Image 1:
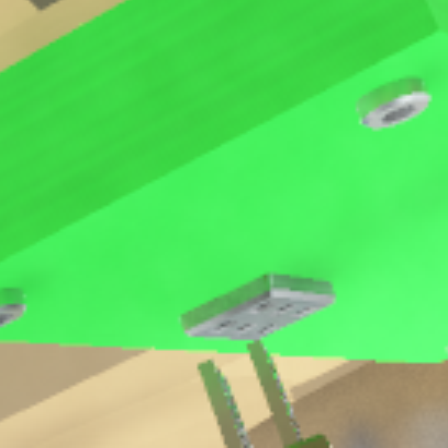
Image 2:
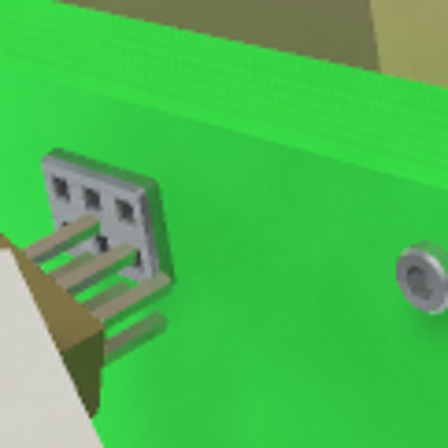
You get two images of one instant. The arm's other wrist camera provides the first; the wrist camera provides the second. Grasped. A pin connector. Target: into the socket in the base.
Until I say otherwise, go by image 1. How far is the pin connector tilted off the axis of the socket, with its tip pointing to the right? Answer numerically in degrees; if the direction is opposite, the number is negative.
-1
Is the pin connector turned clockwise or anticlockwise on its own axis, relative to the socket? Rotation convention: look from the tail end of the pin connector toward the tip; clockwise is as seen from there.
clockwise
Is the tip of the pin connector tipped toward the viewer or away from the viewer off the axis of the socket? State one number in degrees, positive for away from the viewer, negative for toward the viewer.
0
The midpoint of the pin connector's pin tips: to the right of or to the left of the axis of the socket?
left
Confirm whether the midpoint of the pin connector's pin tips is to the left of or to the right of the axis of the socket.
left
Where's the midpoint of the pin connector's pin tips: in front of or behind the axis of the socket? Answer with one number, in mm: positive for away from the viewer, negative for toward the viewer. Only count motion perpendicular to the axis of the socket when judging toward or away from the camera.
-6.7
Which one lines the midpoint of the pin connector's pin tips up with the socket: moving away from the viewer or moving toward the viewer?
away
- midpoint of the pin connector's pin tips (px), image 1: (236, 361)
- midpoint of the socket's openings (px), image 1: (264, 319)
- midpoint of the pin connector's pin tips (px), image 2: (128, 271)
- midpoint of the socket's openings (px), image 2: (96, 223)
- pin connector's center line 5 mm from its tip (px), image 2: (69, 304)
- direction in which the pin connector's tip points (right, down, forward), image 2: [0.82, -0.46, 0.35]
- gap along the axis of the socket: 3.2 mm
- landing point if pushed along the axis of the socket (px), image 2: (166, 250)
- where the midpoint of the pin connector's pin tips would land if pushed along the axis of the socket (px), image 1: (219, 314)
